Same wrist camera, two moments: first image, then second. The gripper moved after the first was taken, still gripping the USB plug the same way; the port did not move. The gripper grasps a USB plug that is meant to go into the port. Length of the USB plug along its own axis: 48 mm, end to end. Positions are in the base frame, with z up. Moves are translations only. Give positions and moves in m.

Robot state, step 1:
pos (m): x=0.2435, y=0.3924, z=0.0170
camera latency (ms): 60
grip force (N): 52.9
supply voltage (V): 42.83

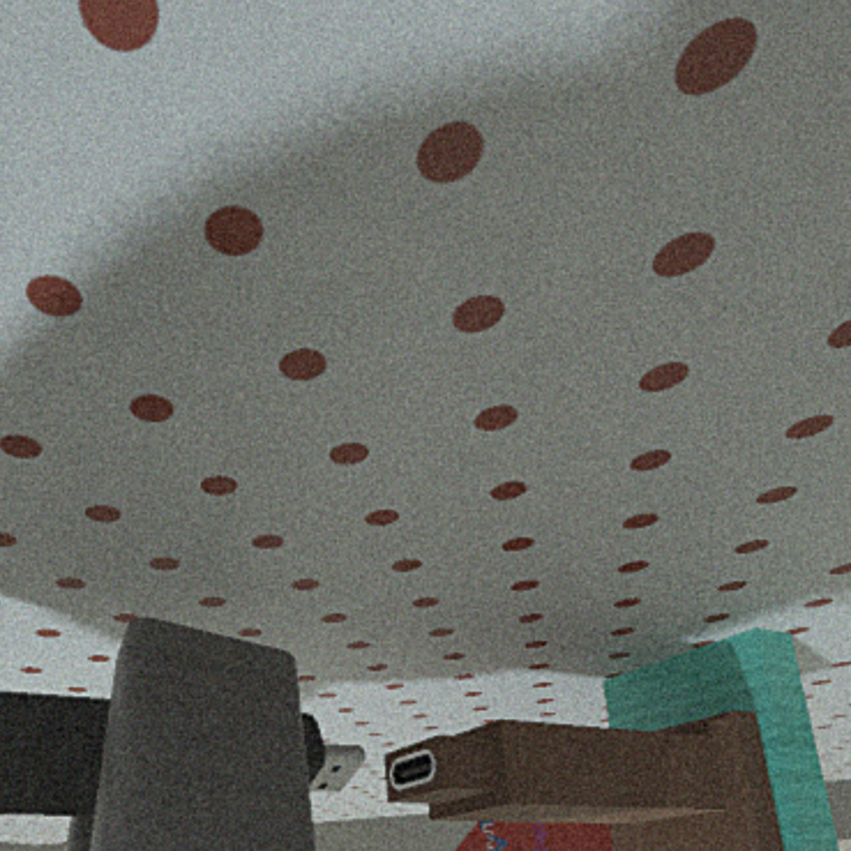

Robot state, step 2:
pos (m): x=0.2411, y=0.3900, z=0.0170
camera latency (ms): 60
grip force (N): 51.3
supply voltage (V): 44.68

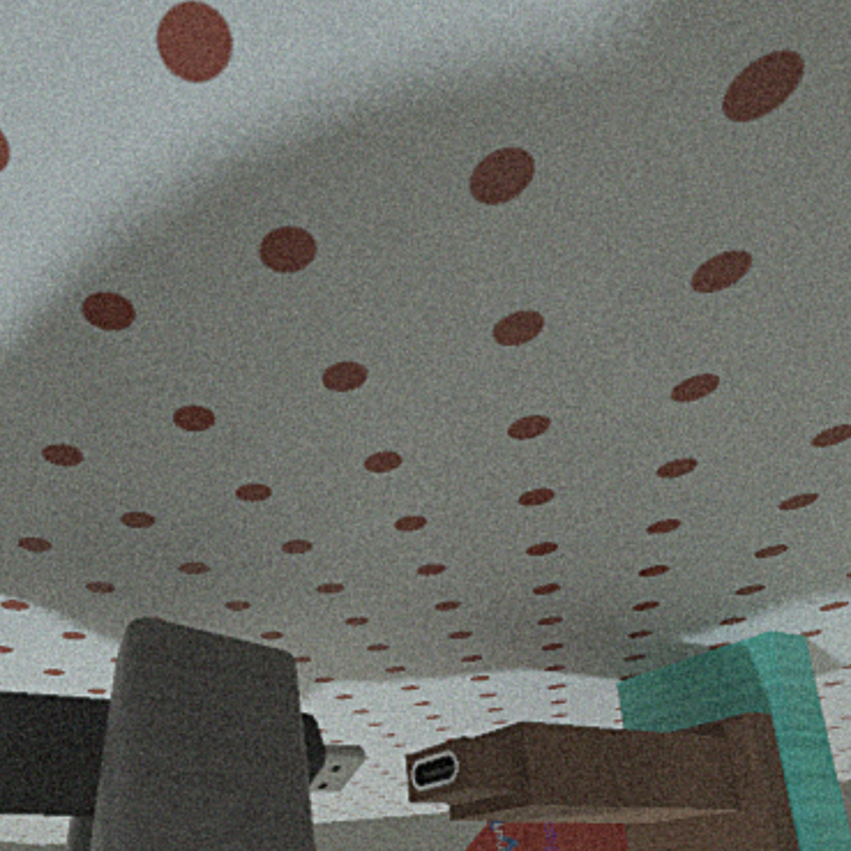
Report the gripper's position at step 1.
x=0.2435, y=0.3924, z=0.0170

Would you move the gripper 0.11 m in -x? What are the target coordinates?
x=0.1311, y=0.3900, z=0.0170
